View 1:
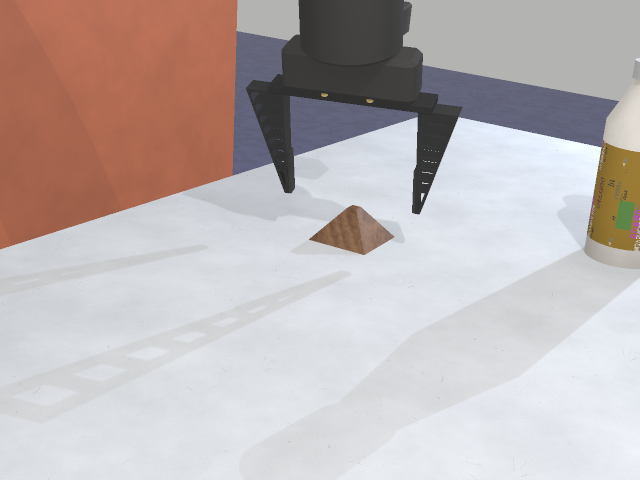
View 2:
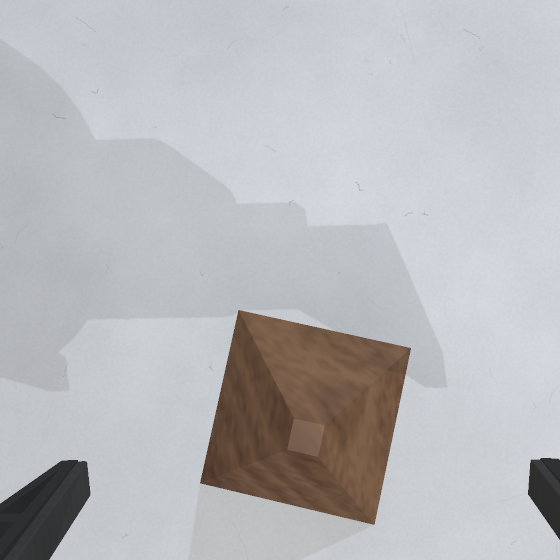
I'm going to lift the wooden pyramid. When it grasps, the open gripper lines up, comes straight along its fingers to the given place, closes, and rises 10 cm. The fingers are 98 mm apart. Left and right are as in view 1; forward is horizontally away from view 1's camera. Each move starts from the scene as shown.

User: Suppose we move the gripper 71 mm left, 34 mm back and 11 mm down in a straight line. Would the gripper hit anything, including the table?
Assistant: No

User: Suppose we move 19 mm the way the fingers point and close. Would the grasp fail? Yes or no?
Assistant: Yes

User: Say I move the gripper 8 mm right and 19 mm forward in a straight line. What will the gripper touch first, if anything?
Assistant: Nothing

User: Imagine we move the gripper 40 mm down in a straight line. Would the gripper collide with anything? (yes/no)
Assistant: yes

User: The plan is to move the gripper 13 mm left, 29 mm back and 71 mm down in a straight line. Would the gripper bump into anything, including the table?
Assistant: Yes.

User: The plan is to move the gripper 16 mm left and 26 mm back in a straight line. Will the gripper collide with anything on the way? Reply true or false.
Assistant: false
